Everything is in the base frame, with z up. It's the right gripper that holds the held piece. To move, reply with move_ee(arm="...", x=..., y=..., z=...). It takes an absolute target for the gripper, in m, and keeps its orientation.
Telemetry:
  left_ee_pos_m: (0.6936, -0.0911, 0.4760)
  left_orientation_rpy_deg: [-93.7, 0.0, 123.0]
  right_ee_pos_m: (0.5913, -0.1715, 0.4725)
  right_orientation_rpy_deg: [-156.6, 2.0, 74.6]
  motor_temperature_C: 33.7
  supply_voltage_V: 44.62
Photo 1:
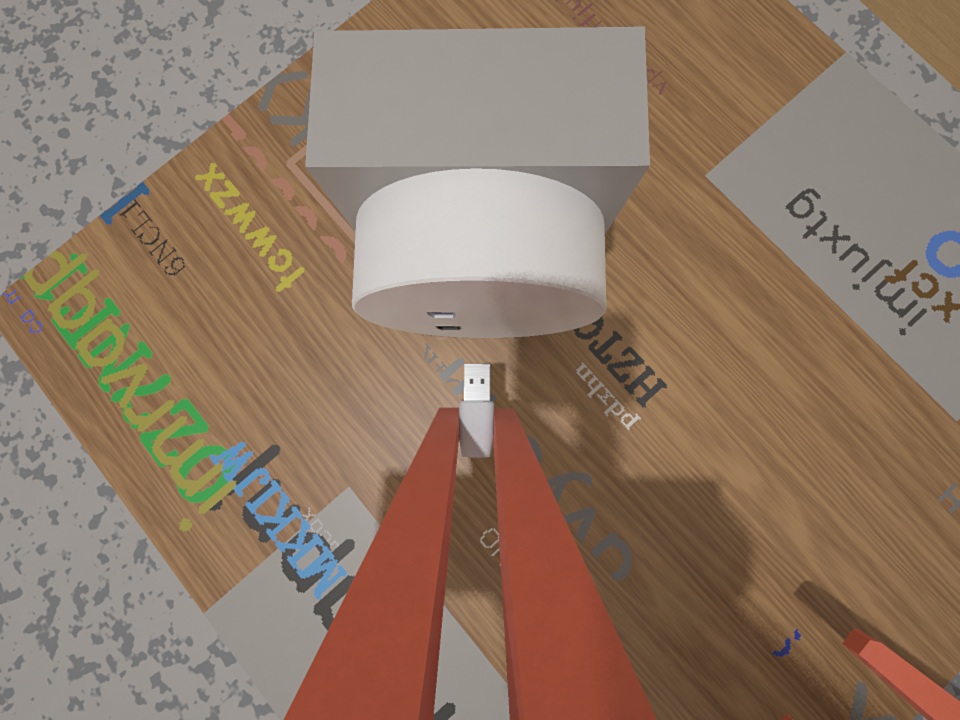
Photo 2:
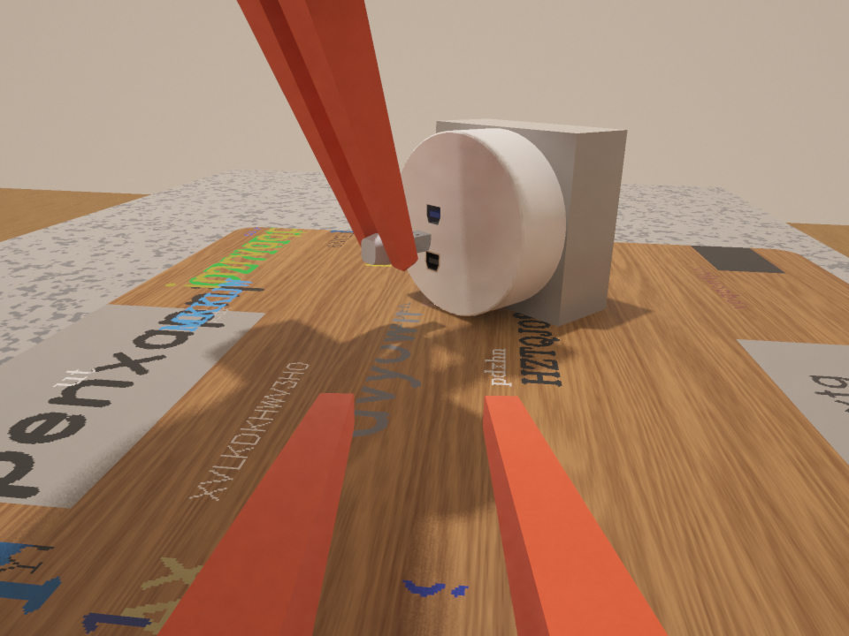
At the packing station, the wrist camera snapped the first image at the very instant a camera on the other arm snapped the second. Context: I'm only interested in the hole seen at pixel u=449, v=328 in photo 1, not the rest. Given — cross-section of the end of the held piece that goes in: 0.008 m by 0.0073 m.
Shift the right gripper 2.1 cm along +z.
move_ee(arm="right", x=0.5913, y=-0.1715, z=0.4935)
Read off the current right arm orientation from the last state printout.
[-156.6, 2.0, 74.6]
